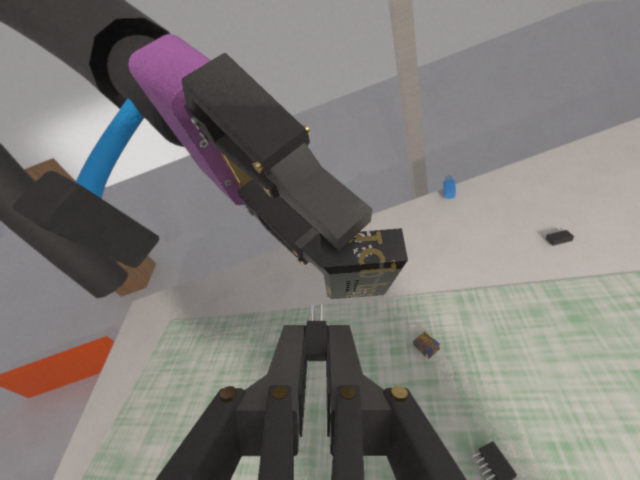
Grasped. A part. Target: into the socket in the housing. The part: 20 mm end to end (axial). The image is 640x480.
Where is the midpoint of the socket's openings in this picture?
x=351, y=286
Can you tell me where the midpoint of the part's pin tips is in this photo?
x=317, y=310
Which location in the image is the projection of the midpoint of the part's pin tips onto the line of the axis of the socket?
x=354, y=306
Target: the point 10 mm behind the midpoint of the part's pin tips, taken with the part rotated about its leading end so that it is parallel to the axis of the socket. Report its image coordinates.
x=318, y=333
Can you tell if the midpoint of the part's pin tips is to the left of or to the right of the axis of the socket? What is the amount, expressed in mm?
16 mm left
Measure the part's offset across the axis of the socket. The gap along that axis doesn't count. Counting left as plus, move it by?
-16 mm
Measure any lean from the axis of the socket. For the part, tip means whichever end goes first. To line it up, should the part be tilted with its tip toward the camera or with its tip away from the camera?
Tilt it 6° with its tip toward the camera.
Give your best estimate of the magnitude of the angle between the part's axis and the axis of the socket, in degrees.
7
